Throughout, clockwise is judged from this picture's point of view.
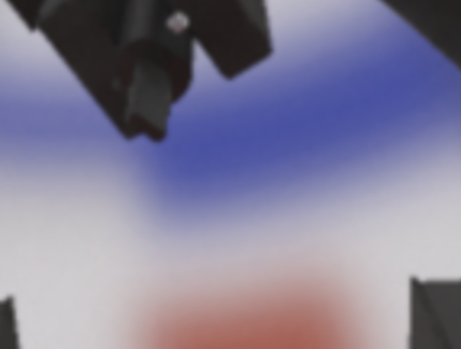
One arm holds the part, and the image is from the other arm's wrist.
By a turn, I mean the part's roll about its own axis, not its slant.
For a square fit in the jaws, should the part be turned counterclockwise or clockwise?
clockwise
